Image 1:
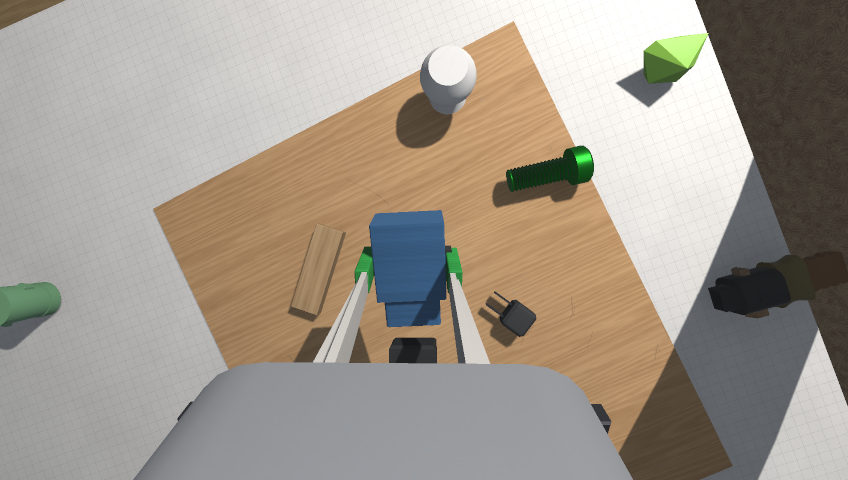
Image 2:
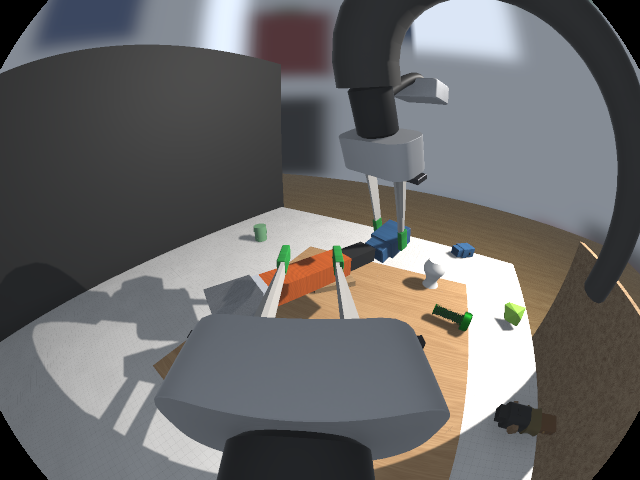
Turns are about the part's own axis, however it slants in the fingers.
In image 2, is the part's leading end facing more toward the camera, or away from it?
Toward
